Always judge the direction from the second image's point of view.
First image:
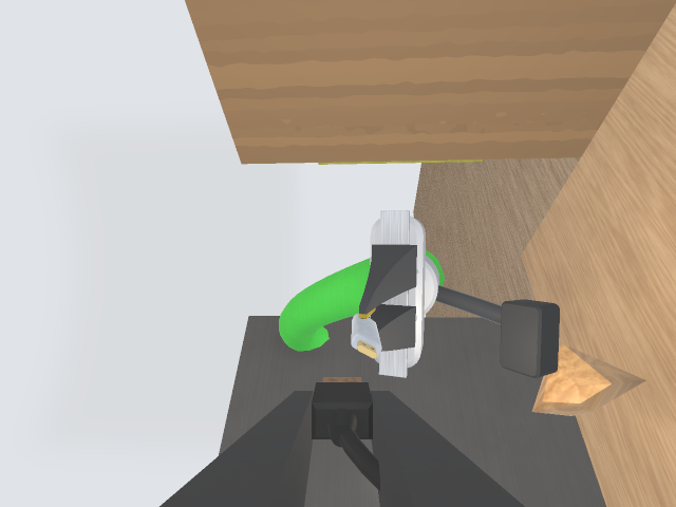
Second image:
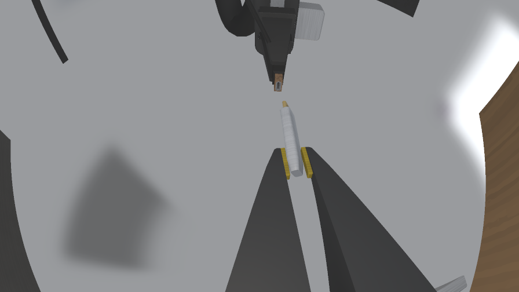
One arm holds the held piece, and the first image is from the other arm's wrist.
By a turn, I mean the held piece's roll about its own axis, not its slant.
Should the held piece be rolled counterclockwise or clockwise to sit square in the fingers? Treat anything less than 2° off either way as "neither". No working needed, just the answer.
clockwise
